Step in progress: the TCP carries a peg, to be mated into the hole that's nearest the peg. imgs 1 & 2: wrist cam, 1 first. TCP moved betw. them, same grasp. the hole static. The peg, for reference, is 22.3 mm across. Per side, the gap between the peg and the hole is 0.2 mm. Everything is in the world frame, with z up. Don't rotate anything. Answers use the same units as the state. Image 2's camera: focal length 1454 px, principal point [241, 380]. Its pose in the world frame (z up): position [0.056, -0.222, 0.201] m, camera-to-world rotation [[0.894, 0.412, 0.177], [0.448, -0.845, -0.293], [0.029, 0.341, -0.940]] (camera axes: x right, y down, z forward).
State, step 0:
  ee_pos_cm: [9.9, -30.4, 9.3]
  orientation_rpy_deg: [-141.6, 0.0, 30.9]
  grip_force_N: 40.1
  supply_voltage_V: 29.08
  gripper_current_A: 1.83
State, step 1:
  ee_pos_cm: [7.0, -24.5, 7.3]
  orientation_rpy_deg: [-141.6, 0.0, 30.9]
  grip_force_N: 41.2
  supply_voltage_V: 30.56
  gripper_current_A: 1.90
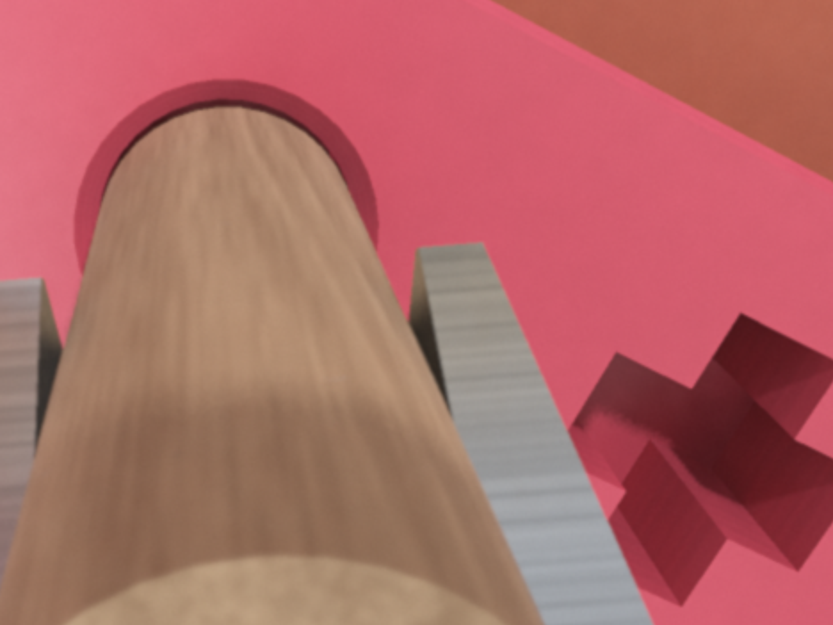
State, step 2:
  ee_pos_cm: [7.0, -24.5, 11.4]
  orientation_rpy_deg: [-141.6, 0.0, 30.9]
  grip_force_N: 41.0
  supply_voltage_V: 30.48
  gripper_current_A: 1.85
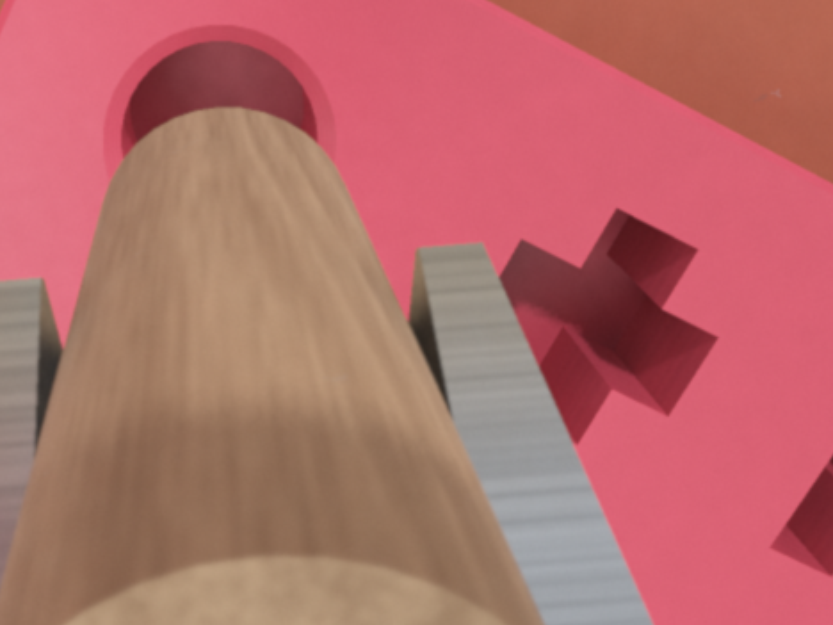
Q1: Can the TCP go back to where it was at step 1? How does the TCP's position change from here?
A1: [0.0, 0.0, -4.1]
